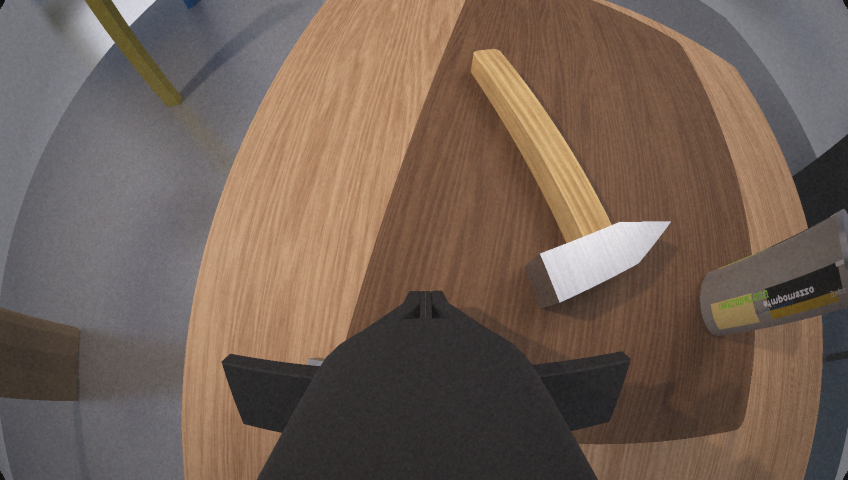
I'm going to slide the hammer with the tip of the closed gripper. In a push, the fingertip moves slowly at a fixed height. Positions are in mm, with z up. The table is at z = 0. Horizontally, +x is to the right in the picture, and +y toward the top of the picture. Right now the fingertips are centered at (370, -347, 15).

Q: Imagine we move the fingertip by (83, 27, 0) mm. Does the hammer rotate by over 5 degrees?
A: No

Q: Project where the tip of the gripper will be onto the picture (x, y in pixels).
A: (570, 250)

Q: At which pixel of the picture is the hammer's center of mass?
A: (591, 244)
